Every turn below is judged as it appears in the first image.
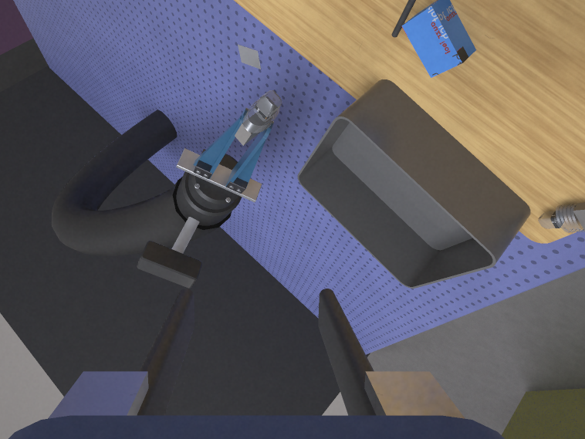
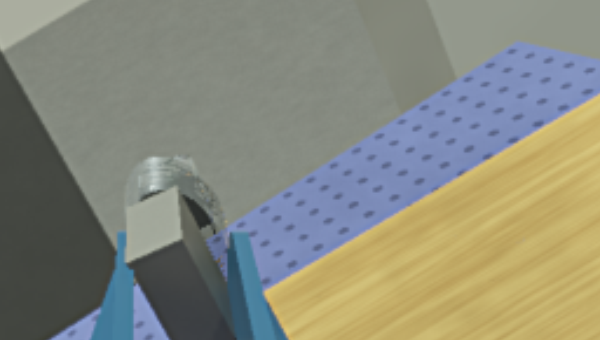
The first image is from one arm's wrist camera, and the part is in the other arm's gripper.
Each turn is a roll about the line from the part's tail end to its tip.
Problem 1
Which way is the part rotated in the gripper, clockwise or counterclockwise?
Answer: clockwise
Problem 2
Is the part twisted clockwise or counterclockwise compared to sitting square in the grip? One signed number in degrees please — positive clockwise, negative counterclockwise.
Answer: +26
